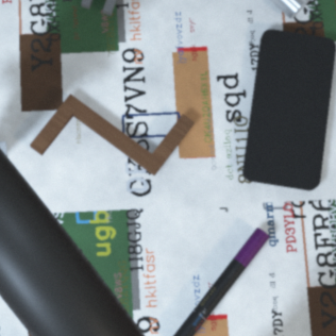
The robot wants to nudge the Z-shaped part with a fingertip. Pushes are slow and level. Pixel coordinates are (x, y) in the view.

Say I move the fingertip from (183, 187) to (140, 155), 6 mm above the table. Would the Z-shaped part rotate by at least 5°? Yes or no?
No
